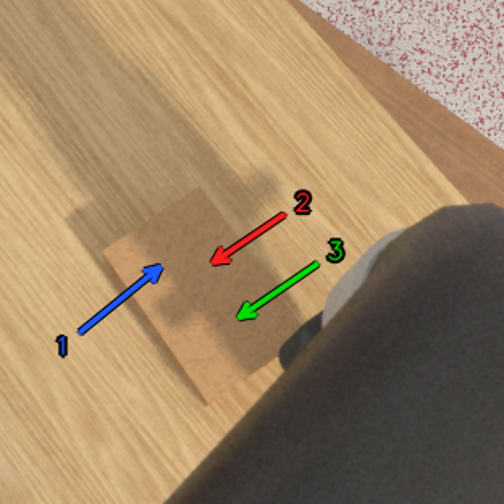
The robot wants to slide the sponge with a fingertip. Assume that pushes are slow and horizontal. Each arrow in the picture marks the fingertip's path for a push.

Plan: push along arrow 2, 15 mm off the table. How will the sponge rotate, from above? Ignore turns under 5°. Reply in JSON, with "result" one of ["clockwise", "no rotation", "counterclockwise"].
{"result": "counterclockwise"}
